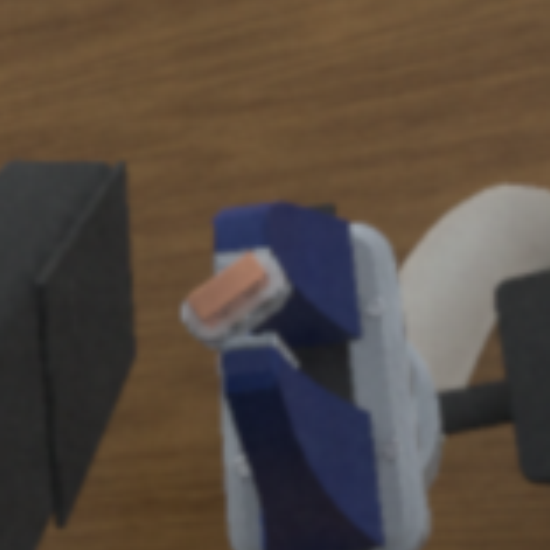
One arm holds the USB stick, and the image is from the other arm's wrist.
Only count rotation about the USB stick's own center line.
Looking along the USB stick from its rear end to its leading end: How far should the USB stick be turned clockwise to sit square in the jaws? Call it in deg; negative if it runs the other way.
-31.7
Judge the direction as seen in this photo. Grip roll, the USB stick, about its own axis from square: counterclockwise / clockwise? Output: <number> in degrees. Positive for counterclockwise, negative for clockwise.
31.7
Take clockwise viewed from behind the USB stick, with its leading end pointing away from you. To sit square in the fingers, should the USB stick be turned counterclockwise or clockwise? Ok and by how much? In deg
counterclockwise, 31.7 degrees
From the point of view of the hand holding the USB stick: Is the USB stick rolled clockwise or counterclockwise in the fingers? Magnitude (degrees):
clockwise, 31.7 degrees
